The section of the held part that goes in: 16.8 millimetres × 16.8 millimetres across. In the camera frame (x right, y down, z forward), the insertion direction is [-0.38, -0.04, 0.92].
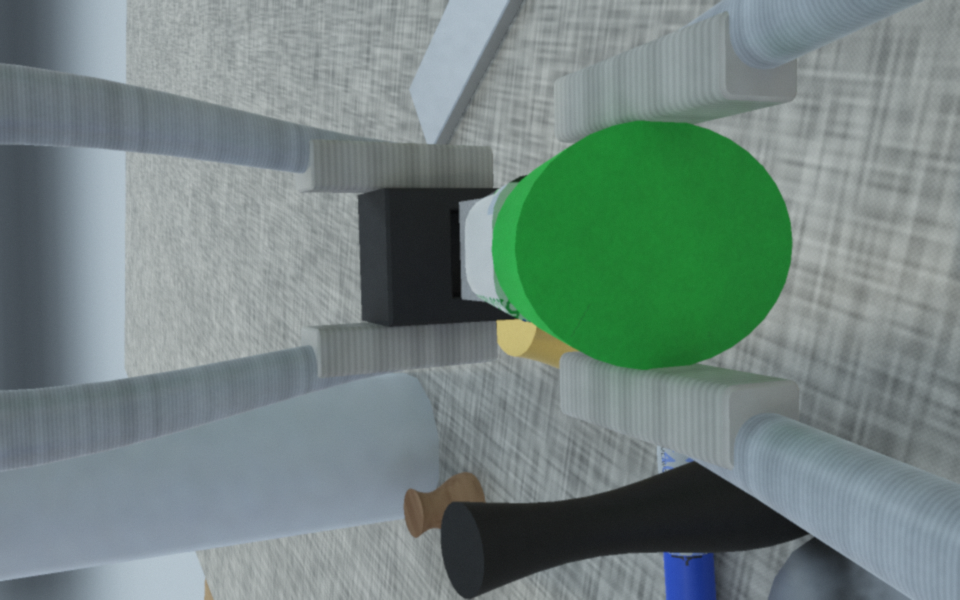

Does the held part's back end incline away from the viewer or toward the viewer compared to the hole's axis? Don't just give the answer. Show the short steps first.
If it were straight, the held part would be seen about 24° from end-on
It's seen about 25° from end-on
Its back end leans 25 - 24 = 1° away from the viewer, so its leading end points toward the viewer
Answer: Away
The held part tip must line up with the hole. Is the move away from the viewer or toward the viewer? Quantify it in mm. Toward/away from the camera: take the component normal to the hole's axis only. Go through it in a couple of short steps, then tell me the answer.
Leading end at (499, 249), hole at (492, 252)
Gap along the axis ≈ 19.6 mm
Pushed straight in, it lands at (460, 250)
Its miss has a component of 32.0 px toward the viewer
Scale that way ≈ 4.63 px/mm
Offset = 32.0 / 4.63 = 6.9 mm
Answer: 6.9 mm away
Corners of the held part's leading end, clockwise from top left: (460, 208), (535, 207), (537, 289), (462, 293)
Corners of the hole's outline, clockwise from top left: (450, 209), (530, 209), (532, 293), (453, 297)
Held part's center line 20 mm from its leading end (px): (553, 248)
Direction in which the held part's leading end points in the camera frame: [-0.41, -0.04, 0.91]
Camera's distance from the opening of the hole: 18.3 cm
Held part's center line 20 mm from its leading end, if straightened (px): (550, 248)
